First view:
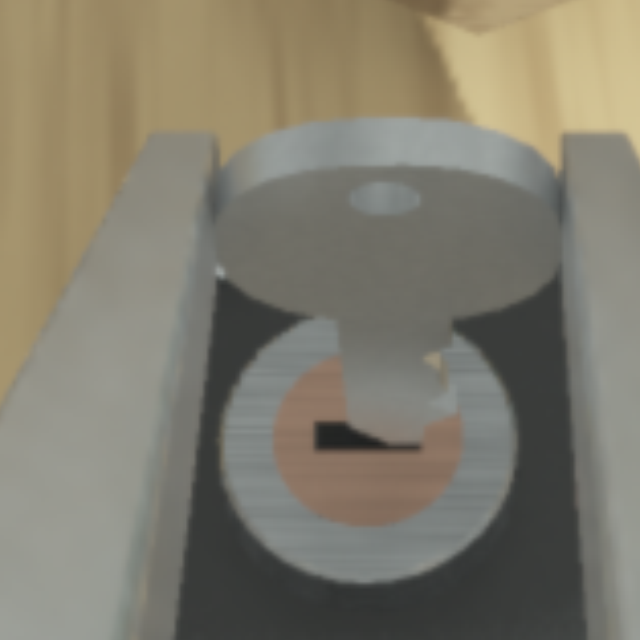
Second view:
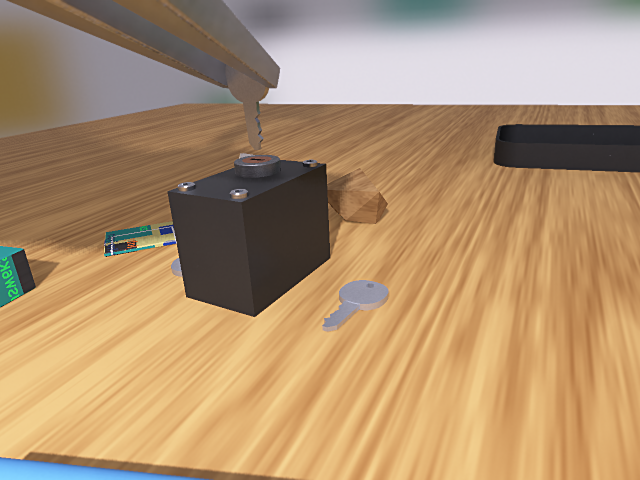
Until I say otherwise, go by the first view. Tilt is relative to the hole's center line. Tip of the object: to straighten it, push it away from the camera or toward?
Toward

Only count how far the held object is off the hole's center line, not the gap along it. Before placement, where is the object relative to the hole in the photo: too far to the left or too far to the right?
It's too far to the right.

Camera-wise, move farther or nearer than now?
Farther

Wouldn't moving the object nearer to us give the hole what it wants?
No

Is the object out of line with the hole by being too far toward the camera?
Yes
